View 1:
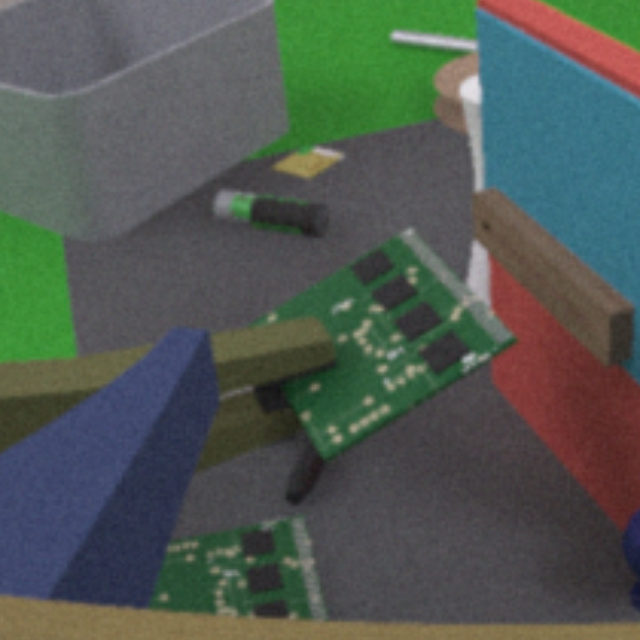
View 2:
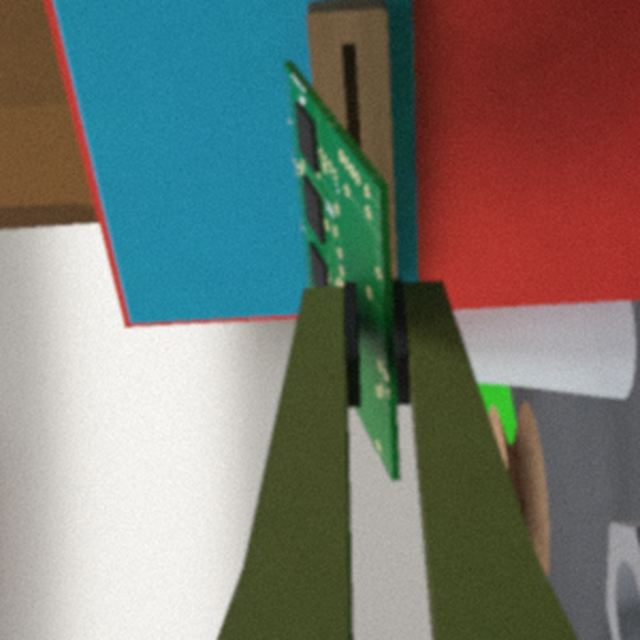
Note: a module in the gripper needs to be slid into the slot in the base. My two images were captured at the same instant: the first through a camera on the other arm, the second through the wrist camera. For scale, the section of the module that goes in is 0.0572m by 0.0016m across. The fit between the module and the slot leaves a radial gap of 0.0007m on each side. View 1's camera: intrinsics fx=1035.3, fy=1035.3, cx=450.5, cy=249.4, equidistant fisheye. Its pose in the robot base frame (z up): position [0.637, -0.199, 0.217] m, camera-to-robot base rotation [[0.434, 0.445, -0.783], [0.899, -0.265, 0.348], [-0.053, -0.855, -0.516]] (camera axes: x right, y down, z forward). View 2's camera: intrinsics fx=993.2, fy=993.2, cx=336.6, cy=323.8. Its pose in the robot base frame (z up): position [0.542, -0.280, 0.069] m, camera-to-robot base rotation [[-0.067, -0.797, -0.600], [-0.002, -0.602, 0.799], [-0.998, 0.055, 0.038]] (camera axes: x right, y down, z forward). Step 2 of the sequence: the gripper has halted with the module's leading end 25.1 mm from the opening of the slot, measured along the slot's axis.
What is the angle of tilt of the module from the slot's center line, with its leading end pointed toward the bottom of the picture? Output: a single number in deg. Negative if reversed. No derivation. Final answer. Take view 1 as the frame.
-14.4
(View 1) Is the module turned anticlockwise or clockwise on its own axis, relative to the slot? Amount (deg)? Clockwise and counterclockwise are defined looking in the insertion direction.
0.0°
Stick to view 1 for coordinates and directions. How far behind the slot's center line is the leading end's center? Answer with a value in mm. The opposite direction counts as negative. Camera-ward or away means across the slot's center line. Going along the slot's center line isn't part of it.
-12.6
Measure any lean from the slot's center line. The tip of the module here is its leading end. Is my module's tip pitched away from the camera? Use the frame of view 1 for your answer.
No.
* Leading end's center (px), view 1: (459, 279)
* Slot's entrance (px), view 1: (534, 273)
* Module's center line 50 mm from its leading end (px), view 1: (282, 389)
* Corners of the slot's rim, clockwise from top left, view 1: (483, 220), (594, 324), (594, 333), (483, 229)
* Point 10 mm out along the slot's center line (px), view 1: (500, 283)
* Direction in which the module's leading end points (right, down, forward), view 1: [0.84, -0.51, 0.18]
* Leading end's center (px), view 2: (301, 202)
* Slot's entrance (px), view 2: (356, 173)
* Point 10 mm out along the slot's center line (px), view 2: (357, 195)
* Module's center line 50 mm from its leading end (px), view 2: (390, 350)
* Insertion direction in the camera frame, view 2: [0.00, -0.60, 0.80]
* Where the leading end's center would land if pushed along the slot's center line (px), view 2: (304, 143)
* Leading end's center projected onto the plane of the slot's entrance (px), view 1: (549, 251)
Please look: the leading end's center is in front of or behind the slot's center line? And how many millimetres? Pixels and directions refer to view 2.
In front, 7.1 mm
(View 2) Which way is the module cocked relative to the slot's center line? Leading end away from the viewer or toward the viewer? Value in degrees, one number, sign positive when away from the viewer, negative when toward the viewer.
1.8
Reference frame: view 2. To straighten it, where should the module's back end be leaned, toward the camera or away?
It should be leaned away from the camera.
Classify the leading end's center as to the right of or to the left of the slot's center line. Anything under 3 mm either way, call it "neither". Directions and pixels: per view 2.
Left
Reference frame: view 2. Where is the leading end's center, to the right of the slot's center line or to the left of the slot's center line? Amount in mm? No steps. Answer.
Left, 11.2 mm
